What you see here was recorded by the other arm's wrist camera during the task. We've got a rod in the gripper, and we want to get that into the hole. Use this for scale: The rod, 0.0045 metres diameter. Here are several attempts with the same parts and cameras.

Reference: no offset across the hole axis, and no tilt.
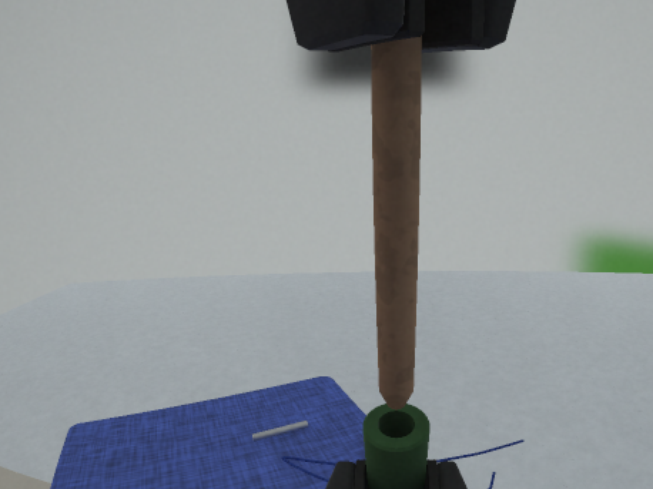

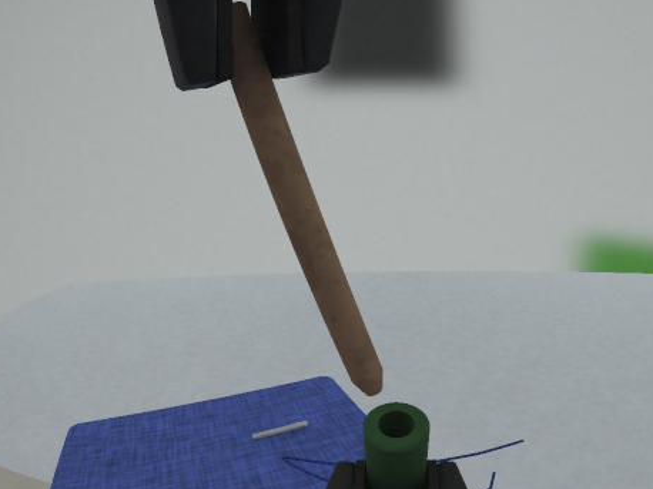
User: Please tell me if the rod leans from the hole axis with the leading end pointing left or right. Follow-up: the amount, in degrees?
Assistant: Right, 17.7 degrees

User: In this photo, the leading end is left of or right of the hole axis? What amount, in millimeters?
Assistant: Left, 3.0 mm

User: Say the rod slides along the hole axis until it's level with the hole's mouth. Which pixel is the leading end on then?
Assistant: (375, 414)

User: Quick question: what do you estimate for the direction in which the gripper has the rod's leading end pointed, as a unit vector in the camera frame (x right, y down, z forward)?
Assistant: [0.31, 0.87, 0.39]
